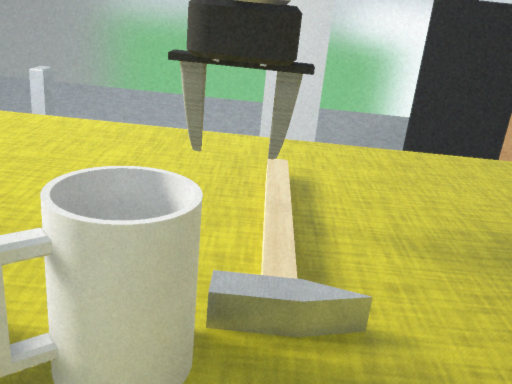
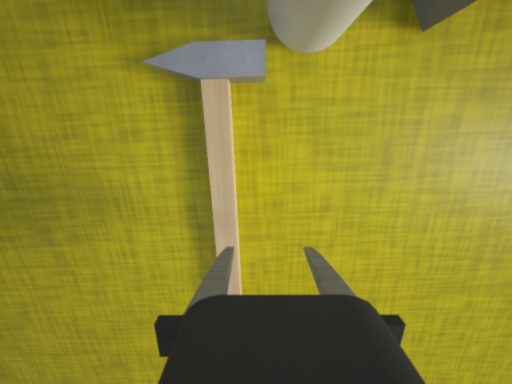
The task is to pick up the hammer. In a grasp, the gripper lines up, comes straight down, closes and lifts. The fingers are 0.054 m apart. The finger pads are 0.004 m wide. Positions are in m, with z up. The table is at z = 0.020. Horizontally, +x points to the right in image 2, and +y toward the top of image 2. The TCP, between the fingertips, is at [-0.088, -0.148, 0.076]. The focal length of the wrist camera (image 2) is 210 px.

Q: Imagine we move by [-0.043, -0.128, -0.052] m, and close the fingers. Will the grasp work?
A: No.

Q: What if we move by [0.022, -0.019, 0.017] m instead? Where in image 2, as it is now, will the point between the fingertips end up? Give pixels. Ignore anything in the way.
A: [300, 283]

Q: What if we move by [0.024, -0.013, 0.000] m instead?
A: [298, 262]

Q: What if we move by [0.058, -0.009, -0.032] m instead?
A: [328, 238]

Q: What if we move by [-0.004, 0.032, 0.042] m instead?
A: [267, 238]

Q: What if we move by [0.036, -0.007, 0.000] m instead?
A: [314, 256]

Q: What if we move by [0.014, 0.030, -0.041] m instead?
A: [282, 196]

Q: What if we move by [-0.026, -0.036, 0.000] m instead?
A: [237, 286]

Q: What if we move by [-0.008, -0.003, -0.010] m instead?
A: [258, 244]
